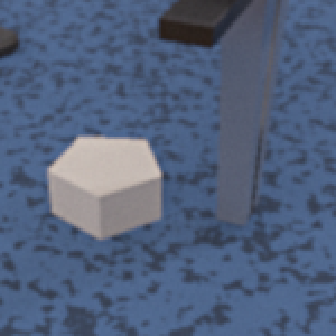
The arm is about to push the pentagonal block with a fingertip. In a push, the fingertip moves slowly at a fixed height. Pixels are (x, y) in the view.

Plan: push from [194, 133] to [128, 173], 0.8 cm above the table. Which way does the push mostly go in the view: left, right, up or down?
left

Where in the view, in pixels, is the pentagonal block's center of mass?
[107, 184]

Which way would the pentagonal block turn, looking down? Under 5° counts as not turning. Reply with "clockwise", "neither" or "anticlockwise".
neither
